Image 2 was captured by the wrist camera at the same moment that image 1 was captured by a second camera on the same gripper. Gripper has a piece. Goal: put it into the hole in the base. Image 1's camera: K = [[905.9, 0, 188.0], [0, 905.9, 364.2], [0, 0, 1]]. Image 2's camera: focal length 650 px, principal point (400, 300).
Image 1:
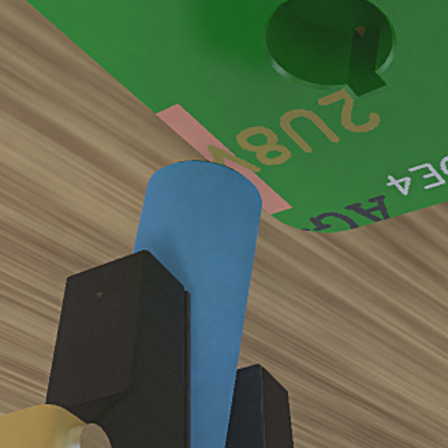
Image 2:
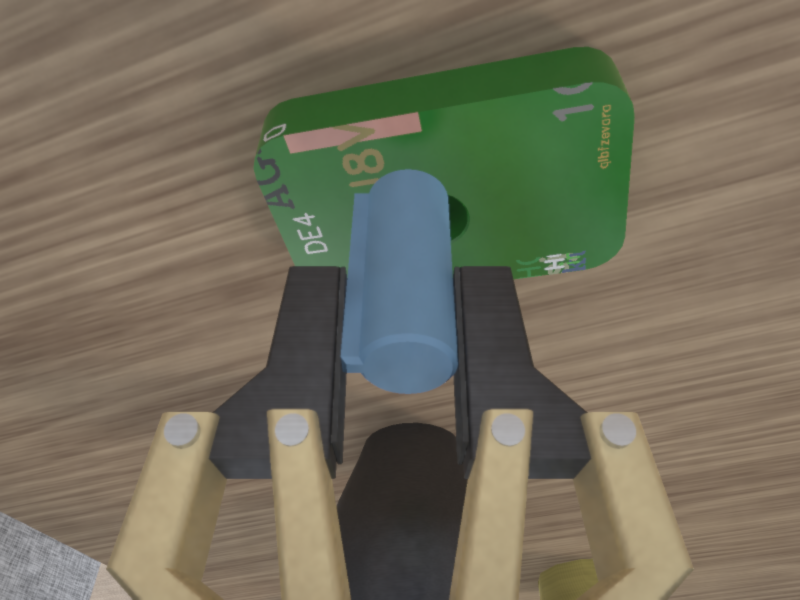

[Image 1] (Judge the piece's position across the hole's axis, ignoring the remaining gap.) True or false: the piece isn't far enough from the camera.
False

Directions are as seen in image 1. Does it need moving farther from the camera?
No.

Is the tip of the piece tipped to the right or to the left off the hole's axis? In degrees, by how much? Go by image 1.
1 degree left

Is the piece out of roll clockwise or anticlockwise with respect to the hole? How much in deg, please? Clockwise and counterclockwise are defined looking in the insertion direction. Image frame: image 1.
11 degrees clockwise

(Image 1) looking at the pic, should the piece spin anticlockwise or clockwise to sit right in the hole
anticlockwise
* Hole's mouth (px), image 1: (327, 43)
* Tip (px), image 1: (205, 192)
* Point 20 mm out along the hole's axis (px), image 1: (307, 177)
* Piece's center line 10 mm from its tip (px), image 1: (193, 258)
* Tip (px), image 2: (408, 199)
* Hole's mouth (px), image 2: (433, 221)
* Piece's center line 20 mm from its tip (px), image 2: (407, 275)
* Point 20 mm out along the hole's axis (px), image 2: (436, 286)
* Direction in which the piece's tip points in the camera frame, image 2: [0.01, -0.75, 0.66]
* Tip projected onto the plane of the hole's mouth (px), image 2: (407, 154)
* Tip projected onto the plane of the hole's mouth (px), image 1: (222, 107)
